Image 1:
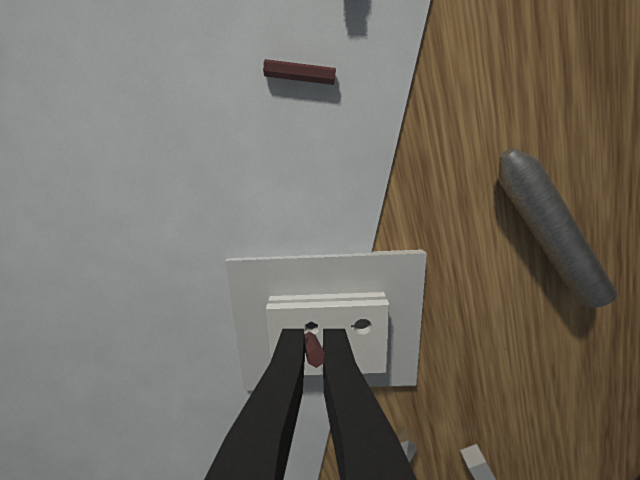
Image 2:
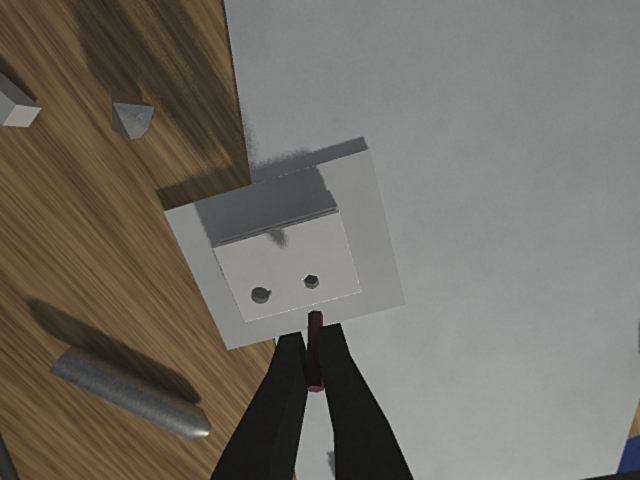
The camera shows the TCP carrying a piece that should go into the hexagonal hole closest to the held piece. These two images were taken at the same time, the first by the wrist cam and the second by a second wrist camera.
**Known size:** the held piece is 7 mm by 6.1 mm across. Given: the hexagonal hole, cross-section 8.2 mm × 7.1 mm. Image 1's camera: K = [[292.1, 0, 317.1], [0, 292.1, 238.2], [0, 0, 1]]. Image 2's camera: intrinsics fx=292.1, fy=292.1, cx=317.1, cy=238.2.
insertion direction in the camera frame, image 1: [0.00, -0.30, 0.95]

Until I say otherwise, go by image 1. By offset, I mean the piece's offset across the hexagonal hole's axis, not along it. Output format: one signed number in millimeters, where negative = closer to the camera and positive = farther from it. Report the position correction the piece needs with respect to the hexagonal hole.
7.4

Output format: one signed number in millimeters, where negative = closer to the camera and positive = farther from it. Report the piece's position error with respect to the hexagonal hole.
-7.4
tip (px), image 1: (309, 338)
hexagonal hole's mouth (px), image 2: (311, 281)
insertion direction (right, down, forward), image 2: [0.00, -0.30, 0.95]
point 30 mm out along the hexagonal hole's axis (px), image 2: (309, 313)

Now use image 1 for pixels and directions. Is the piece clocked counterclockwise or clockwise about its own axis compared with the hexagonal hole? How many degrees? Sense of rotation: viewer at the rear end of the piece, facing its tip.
clockwise, 2°
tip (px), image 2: (315, 314)
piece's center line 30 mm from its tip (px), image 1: (315, 356)
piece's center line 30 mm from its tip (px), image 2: (315, 383)
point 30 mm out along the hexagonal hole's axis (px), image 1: (310, 368)
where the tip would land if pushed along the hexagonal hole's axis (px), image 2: (315, 294)

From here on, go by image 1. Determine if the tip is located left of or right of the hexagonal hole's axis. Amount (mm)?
left, 0.9 mm

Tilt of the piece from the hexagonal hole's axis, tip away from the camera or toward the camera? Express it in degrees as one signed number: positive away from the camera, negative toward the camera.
25

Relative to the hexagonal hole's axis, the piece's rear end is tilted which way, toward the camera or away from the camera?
toward
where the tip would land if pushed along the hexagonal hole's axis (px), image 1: (310, 316)
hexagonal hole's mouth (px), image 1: (311, 328)

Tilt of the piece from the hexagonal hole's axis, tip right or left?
left

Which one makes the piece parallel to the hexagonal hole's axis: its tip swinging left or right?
right
